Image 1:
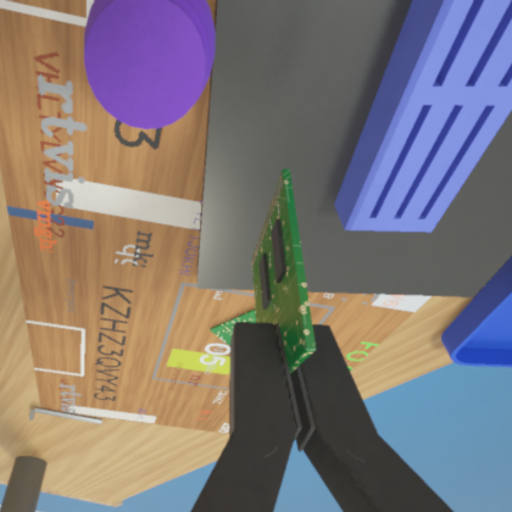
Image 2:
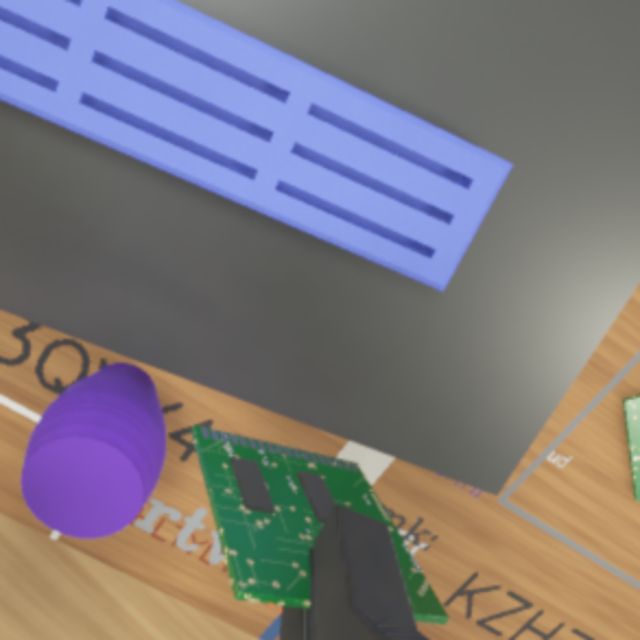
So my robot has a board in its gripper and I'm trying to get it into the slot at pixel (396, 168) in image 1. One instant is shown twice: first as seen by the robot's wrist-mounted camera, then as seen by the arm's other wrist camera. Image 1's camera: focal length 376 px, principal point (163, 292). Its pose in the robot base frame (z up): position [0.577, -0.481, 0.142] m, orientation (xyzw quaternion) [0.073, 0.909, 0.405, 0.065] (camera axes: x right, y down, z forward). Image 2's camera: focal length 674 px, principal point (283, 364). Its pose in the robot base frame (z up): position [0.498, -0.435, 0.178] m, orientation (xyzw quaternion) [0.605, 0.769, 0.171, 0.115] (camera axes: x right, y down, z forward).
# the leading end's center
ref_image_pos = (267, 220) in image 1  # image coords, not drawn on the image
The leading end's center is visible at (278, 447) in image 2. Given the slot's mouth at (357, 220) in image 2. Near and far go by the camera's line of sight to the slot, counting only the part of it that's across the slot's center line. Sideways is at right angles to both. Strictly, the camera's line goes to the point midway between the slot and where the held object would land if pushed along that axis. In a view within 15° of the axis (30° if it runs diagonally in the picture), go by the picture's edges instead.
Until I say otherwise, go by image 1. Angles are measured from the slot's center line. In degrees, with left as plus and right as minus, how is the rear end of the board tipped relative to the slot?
+8°
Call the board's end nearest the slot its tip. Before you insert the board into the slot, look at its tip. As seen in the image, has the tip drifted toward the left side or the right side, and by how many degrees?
The right side, 8 degrees
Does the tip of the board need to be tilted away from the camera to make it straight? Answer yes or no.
yes
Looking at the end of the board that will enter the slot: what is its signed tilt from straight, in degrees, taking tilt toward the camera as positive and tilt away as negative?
12°
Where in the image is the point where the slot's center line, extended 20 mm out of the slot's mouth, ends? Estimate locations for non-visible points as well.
(421, 206)
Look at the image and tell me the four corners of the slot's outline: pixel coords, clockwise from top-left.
(423, 104), (432, 104), (375, 218), (368, 218)
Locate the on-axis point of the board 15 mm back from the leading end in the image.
(272, 268)
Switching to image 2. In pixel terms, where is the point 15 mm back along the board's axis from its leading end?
(299, 493)
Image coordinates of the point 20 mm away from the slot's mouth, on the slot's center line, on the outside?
(370, 241)
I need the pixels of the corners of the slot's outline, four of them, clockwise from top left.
(279, 179), (436, 249), (431, 259), (274, 189)
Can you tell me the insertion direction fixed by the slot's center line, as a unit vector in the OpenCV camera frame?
[-0.03, -0.40, 0.91]
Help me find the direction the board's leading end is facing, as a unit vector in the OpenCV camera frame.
[-0.26, -0.47, 0.84]
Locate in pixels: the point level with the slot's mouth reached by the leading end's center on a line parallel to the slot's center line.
(275, 385)
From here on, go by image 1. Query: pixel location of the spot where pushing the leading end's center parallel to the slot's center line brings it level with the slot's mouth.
(256, 164)
